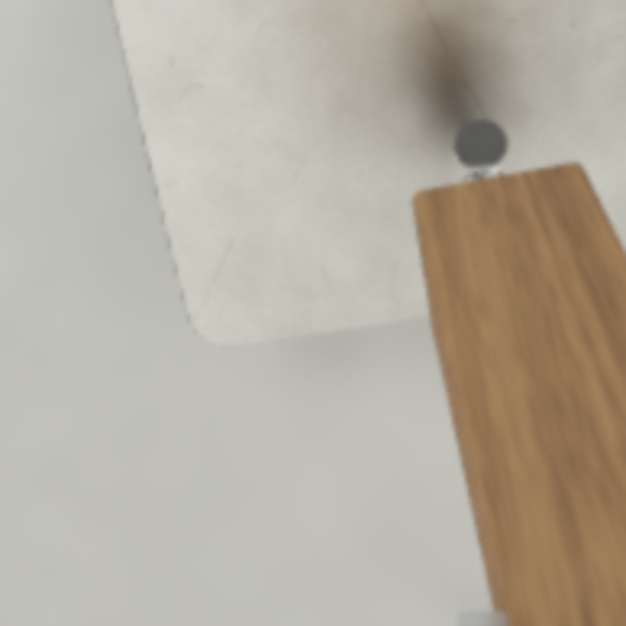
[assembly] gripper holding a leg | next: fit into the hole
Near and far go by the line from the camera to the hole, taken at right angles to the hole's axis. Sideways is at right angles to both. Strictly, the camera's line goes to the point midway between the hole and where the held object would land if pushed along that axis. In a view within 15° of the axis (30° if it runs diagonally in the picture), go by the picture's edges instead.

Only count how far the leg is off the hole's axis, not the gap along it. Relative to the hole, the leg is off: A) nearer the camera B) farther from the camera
B
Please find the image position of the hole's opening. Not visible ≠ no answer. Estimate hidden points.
(481, 145)
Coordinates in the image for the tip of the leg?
(484, 186)
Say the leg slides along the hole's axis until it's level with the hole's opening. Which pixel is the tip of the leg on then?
(475, 161)
